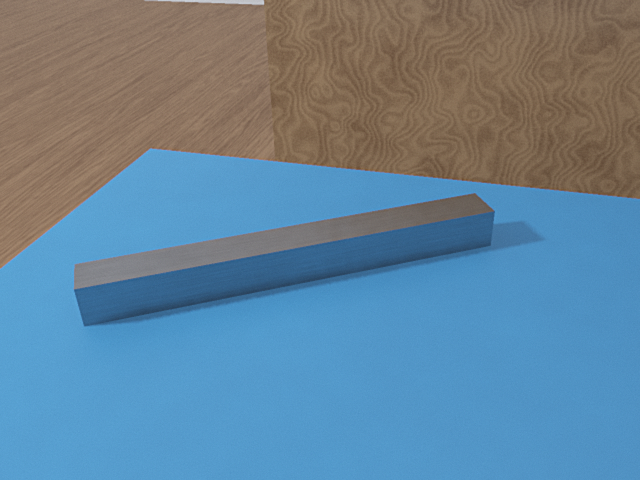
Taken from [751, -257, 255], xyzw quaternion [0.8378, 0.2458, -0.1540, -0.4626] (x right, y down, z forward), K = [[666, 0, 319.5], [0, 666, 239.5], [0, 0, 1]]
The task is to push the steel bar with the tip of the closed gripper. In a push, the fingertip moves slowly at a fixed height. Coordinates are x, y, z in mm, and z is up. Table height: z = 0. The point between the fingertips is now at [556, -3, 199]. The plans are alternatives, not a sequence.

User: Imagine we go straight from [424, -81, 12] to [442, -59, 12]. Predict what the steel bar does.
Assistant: It slides along with almost no turn.

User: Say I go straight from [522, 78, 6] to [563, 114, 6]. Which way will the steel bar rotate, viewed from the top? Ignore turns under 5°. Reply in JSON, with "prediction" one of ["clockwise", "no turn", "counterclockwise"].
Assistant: {"prediction": "no turn"}

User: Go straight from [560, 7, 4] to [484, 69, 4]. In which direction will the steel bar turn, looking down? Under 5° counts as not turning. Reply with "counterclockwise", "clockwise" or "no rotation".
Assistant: clockwise
